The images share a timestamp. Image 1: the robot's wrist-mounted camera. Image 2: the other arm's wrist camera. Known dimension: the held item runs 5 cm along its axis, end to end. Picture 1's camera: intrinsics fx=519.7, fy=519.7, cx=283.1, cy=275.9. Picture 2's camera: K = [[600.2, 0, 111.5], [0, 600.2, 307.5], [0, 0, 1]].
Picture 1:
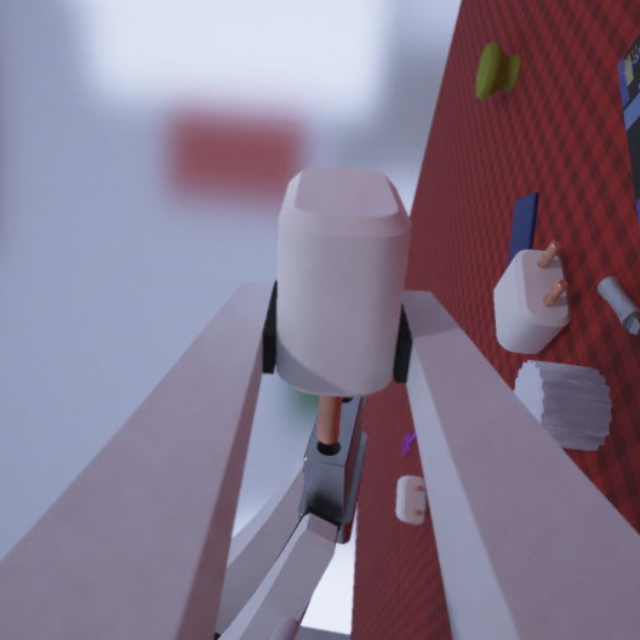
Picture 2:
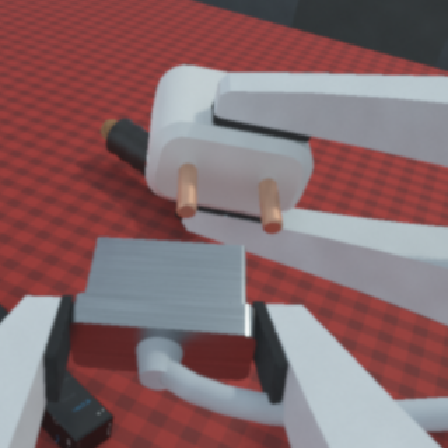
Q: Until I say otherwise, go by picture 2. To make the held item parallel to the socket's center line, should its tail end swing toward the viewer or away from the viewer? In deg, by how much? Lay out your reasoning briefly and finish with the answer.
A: Tip at [229, 219]
30 mm back along its center line: [226, 146]
If it were straight, that would be at [231, 141]
The difference has a component of 4.4 px away from the viewer
At about 3.52 px/mm, that's 4.4 / 3.52 = 1.2 mm
Its tail end leans asin(1.2 / 30) = 2° that way, so its tip points toward the viewer
So: toward, 2 degrees

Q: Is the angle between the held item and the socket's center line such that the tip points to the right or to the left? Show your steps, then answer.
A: Tip at [229, 219]
30 mm back along its center line: [226, 146]
If it were straight, that would be at [231, 141]
The difference has a component of 4.8 px to the left
At about 4.08 px/mm, that's 4.8 / 4.08 = 1.2 mm
Its tail end leans asin(1.2 / 30) = 2° that way, so its tip points to the right
So: right

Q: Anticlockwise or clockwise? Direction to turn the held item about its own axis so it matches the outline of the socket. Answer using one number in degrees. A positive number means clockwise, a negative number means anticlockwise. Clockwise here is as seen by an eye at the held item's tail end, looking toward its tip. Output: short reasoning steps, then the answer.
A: Across its tip, its midline runs from [177, 209] to [282, 229]
Matched to the socket, that would run from [175, 218] to [285, 221]
So it's rolled about 11° anticlockwise
So: 11

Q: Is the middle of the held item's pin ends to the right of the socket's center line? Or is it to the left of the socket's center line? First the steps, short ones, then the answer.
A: Tip at [229, 219], socket at [169, 258]
Gap along the axis ≈ 13.4 mm
Pushed straight in, it lands at [229, 262]
Its miss has a component of 59.6 px to the right
Scale that way ≈ 5.01 px/mm
Offset = 59.6 / 5.01 = 11.9 mm
So: right
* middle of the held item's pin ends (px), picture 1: [328, 408]
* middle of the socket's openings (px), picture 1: [336, 419]
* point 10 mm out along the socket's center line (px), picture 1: [336, 387]
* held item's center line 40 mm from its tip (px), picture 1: [340, 237]
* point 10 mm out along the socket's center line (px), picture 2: [173, 226]
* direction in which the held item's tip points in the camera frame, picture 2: [-0.10, 0.71, -0.69]
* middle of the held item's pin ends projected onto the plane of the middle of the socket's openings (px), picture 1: [327, 454]
